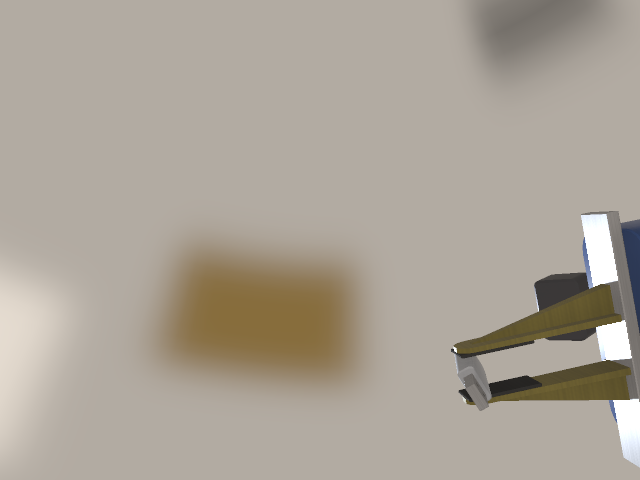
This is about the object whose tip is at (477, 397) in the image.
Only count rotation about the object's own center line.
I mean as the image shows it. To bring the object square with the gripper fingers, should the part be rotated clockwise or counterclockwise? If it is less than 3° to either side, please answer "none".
clockwise
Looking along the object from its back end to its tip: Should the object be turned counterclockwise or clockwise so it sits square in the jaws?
counterclockwise
